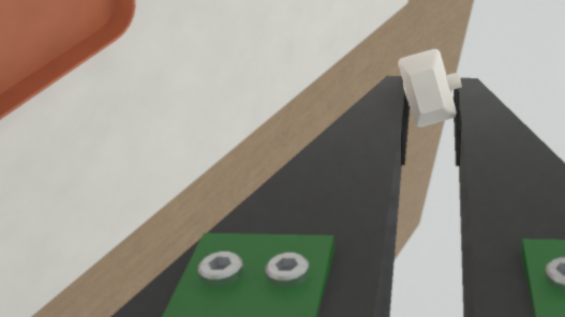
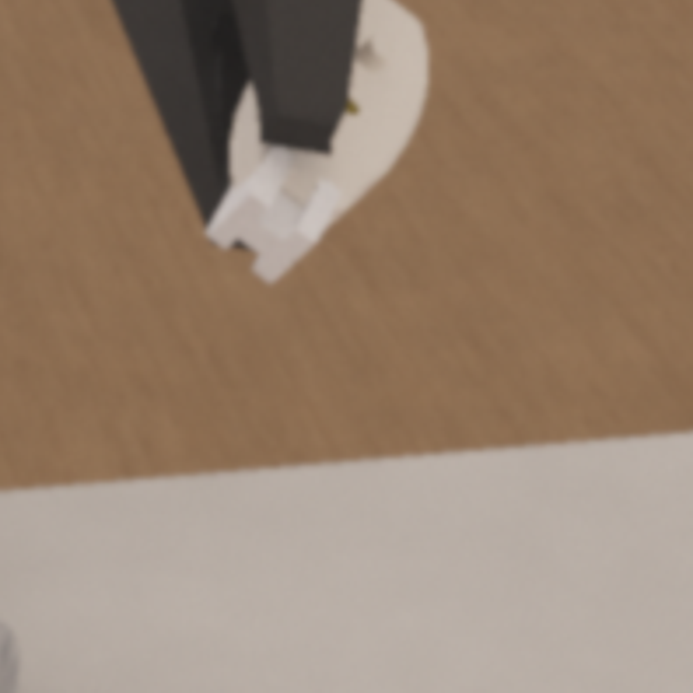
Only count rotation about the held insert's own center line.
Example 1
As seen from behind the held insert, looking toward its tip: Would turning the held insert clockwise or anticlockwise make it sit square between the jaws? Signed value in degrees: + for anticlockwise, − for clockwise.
-17

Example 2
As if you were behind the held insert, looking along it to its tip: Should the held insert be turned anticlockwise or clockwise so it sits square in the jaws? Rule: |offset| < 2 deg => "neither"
clockwise
